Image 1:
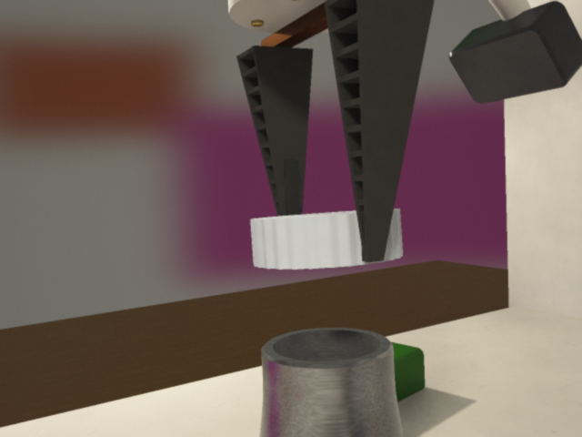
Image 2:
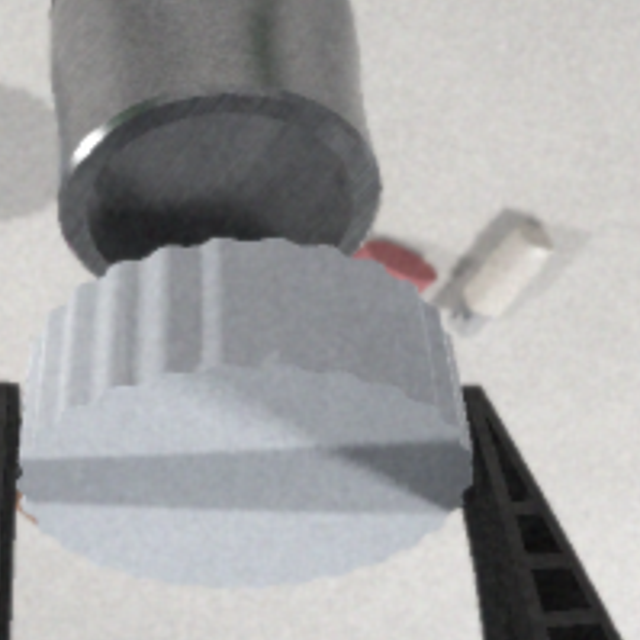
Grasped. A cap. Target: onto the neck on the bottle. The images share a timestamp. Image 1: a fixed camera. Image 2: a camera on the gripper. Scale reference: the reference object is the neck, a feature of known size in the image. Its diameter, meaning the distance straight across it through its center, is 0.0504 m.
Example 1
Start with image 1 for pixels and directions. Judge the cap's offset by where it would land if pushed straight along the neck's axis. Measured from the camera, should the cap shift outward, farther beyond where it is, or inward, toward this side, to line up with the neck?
Inward
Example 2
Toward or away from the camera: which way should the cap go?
Toward the camera
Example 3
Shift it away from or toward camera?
Toward
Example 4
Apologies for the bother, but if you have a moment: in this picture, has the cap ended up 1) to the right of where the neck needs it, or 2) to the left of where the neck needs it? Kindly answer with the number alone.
1
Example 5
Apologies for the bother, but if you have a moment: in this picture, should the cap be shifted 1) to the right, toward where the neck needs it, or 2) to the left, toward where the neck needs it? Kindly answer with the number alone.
2
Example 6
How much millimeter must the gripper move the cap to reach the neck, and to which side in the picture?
1.9 mm to the left
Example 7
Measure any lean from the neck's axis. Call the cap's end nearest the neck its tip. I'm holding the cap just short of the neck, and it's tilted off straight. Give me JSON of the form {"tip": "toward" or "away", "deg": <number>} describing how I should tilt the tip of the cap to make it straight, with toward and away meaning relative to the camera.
{"tip": "away", "deg": 3}
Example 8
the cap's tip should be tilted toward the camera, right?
no
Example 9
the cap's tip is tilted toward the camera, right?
yes
